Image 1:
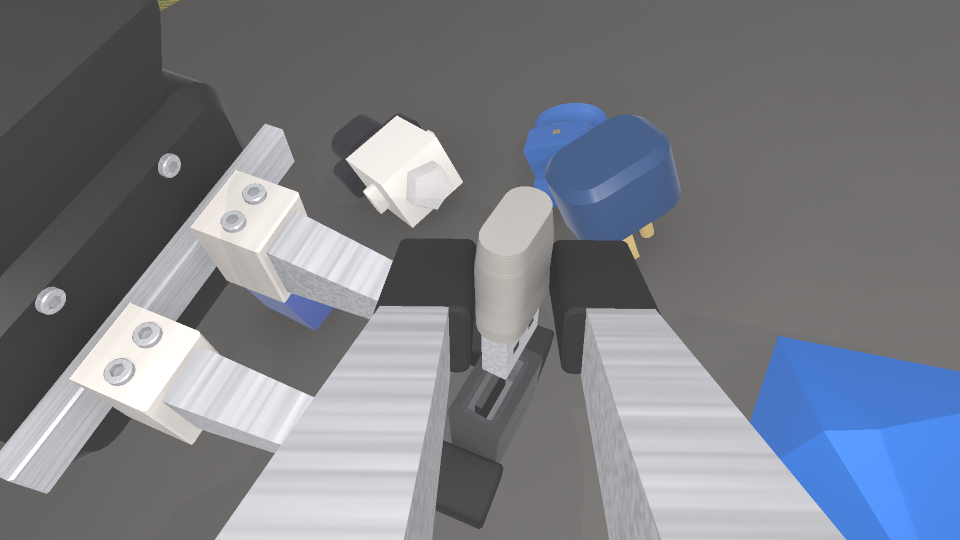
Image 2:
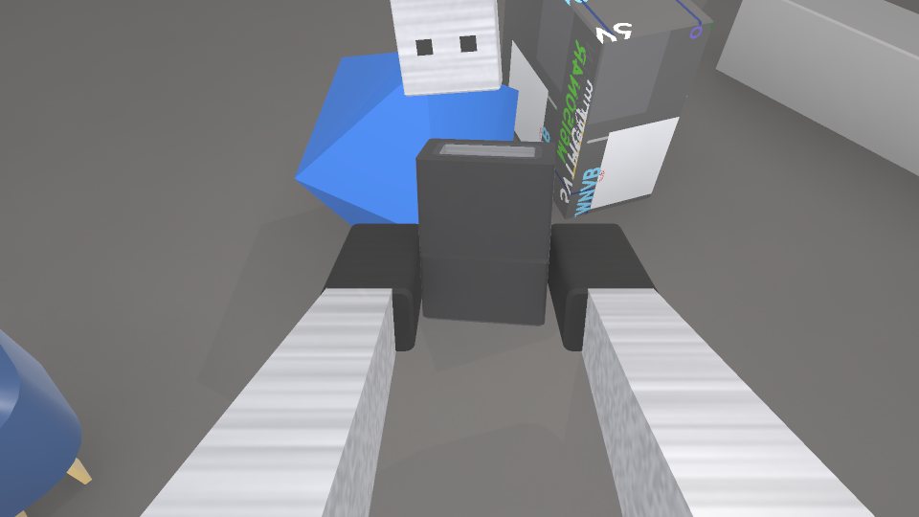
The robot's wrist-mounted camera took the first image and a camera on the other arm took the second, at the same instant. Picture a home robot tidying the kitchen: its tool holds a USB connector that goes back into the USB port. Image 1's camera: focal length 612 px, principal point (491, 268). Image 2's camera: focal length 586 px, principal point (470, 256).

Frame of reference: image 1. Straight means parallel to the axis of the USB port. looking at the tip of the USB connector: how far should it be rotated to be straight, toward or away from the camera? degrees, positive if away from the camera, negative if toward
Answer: +6°
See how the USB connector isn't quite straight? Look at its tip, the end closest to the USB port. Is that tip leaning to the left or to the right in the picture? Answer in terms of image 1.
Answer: Right
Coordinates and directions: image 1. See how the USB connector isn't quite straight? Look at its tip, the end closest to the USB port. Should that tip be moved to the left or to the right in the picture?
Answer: Left
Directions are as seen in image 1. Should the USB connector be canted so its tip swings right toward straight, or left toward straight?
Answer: Left
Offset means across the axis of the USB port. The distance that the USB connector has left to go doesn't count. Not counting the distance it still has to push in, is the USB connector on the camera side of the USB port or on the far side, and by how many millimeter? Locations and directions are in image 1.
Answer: On the far side, 4 mm.
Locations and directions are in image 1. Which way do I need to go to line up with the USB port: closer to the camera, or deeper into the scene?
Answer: Closer to the camera.
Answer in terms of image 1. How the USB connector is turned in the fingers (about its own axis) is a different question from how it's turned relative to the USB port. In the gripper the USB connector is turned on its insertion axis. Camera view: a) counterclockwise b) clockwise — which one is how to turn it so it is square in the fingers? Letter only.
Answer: a
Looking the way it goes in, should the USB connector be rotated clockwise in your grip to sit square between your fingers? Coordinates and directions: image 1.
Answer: No
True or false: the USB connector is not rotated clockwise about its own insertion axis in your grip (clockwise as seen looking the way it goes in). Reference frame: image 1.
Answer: False
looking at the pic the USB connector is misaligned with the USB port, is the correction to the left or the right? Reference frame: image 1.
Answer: to the left
